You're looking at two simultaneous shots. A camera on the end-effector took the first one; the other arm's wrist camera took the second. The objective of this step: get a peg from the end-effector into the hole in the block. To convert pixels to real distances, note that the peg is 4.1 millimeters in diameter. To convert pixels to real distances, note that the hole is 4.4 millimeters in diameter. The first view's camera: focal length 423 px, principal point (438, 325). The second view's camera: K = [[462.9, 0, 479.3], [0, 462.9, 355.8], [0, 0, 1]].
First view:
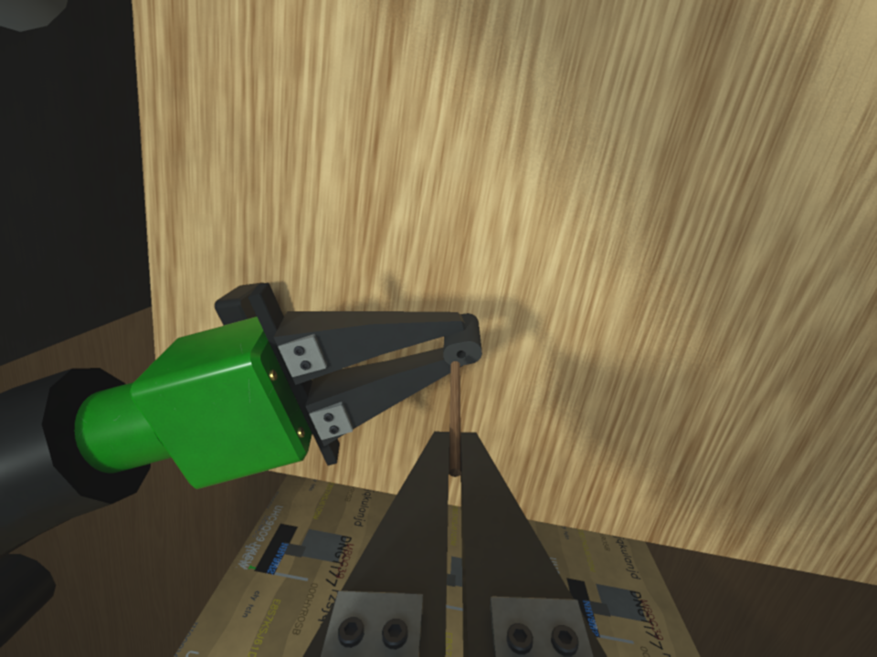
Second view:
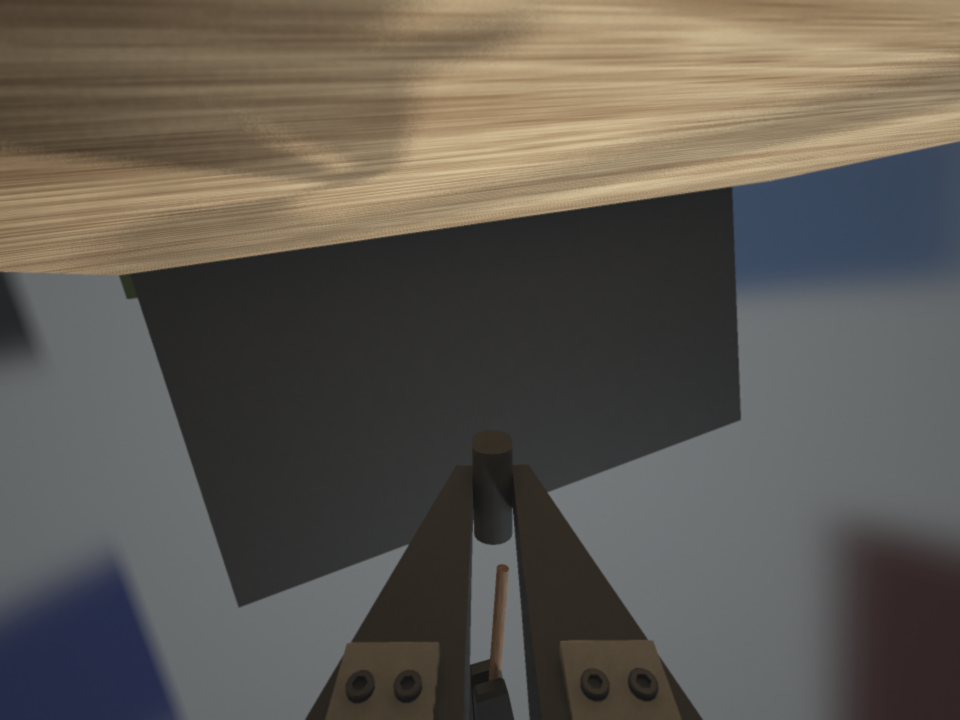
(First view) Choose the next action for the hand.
Swing the peg's rear end 4 degrees towards the camera, pivoting on its leading end. Move the peg 2.8 mm right and 2.7 mm away from the camera. Then guide it straight in.
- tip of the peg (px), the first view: (455, 364)
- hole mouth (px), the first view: (461, 354)
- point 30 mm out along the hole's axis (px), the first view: (462, 391)
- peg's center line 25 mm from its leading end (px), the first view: (455, 402)
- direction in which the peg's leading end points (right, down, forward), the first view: [0.04, -0.52, 0.85]
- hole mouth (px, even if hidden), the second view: (492, 529)
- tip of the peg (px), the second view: (502, 568)
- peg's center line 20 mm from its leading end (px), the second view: (498, 618)
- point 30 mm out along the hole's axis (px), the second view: (493, 604)
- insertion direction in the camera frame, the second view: [-0.02, -0.97, -0.23]
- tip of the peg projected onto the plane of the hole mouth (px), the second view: (502, 532)
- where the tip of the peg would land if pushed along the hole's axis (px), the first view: (455, 349)
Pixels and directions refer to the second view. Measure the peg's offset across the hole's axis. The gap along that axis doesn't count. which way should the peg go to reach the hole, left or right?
left
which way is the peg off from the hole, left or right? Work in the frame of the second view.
right
